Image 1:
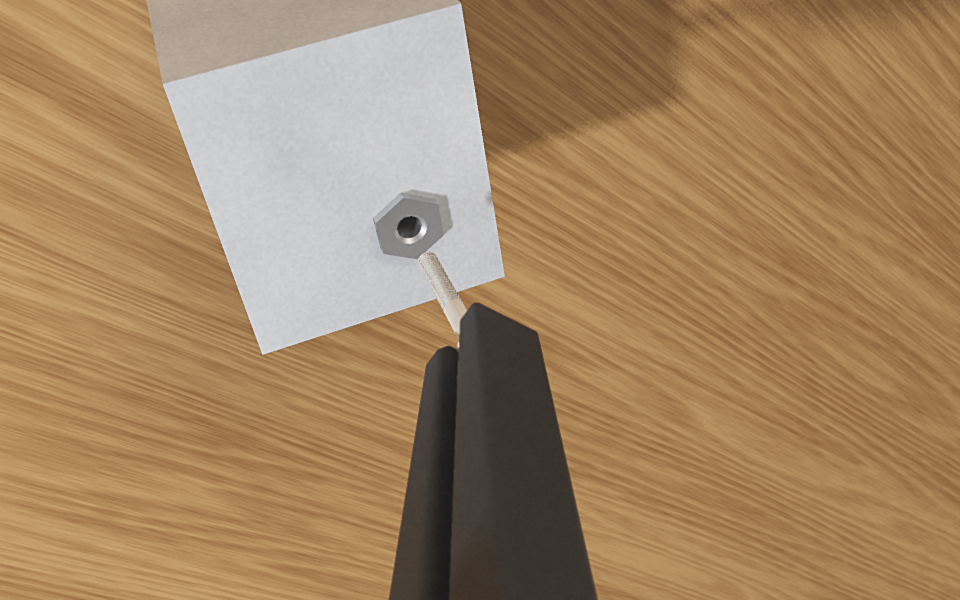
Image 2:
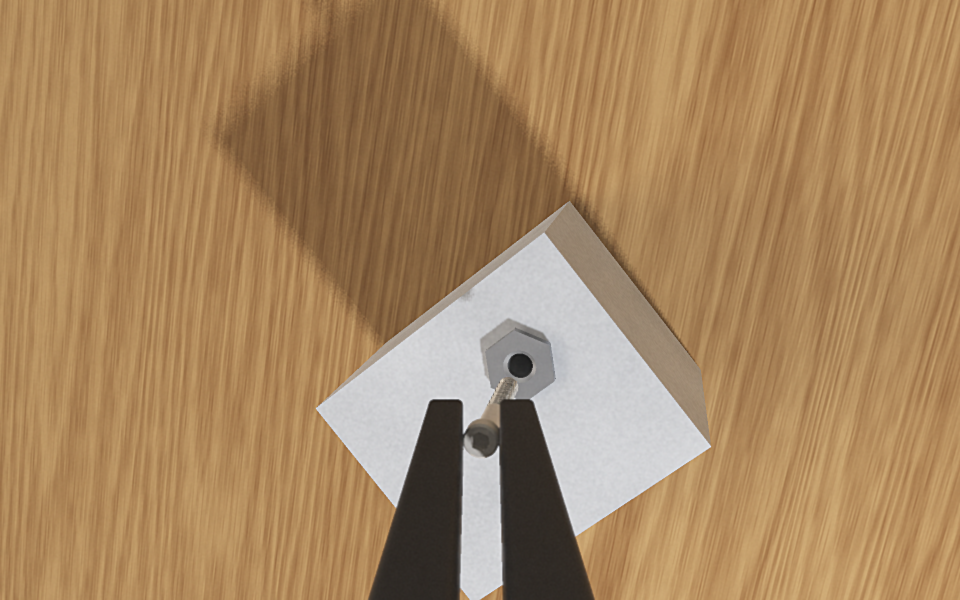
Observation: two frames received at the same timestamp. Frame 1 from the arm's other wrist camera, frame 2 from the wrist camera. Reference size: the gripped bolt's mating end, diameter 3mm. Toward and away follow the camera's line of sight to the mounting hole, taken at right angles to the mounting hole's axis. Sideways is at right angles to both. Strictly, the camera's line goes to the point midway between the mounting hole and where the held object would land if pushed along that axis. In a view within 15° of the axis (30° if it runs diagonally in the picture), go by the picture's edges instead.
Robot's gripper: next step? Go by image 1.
It's lined up and straight, so push it straight in.
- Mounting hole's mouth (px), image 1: [410, 229]
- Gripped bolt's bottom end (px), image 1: [427, 259]
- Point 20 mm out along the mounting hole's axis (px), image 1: [447, 297]
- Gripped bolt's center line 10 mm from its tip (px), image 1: [447, 295]
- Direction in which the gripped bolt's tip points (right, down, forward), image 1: [-0.32, -0.55, 0.77]
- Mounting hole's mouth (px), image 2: [519, 366]
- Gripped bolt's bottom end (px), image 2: [508, 386]
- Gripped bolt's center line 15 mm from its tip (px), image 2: [492, 417]
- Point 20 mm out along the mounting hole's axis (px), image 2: [500, 405]
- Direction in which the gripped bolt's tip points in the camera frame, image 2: [0.17, -0.21, 0.96]
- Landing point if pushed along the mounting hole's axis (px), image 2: [517, 368]
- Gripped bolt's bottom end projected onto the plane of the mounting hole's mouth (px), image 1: [410, 227]
